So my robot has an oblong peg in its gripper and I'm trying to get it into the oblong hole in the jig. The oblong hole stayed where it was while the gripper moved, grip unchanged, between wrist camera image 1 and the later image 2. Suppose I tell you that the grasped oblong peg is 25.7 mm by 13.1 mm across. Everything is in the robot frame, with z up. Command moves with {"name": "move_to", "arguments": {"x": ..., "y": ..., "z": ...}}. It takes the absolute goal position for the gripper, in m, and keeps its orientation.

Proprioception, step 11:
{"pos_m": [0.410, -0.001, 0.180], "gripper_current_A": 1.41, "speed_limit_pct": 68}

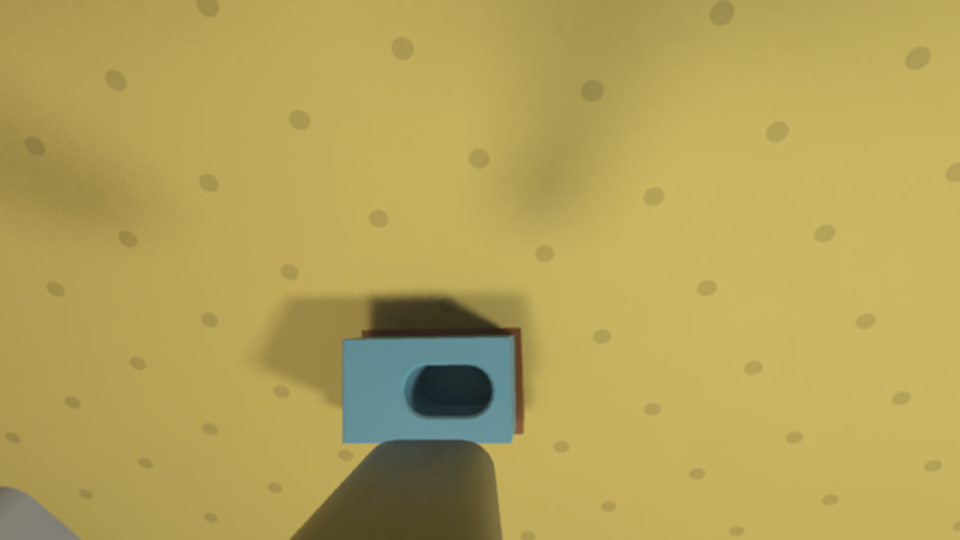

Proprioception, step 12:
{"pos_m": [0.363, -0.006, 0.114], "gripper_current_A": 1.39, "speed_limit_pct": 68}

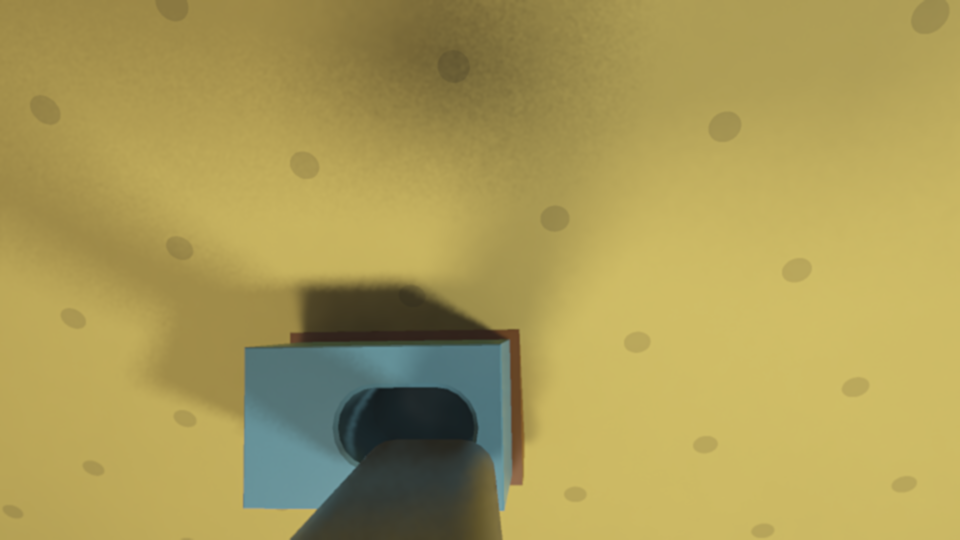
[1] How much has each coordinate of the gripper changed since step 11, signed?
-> [-0.047, -0.005, -0.066]
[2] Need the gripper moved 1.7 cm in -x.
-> {"name": "move_to", "arguments": {"x": 0.346, "y": -0.006, "z": 0.114}}
